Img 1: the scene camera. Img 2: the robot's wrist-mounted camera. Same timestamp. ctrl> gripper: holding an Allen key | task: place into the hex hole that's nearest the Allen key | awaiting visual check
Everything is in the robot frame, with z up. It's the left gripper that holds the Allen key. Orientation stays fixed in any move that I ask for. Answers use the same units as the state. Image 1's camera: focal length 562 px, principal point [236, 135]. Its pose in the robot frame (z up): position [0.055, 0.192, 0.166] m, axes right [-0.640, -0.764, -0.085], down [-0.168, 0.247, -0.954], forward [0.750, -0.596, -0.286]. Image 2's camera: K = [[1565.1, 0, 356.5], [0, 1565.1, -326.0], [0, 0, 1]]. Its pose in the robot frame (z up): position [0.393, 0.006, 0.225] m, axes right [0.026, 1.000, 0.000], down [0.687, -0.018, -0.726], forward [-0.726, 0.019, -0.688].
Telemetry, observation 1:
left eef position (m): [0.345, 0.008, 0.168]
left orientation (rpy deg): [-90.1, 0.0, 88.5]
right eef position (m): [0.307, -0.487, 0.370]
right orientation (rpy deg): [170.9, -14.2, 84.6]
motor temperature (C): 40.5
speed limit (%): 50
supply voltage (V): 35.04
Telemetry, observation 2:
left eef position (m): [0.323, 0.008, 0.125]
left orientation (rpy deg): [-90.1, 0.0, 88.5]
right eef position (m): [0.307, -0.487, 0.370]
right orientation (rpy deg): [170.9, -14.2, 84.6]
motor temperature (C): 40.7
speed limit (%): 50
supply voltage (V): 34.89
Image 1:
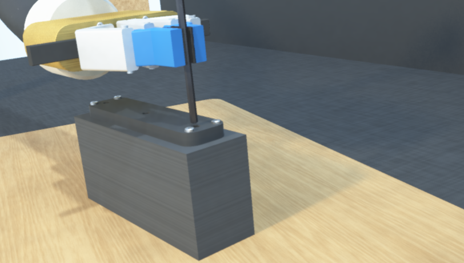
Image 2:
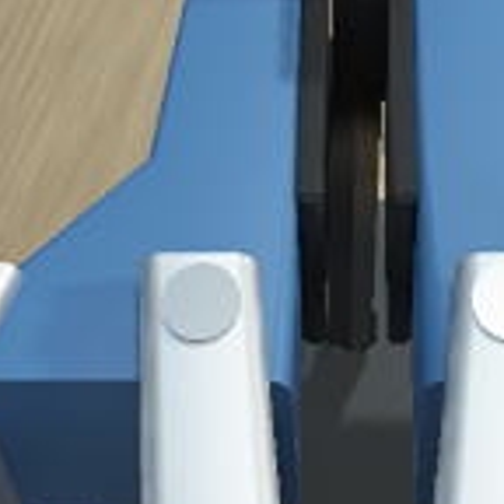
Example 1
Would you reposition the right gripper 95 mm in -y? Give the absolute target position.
[0.307, -0.582, 0.370]
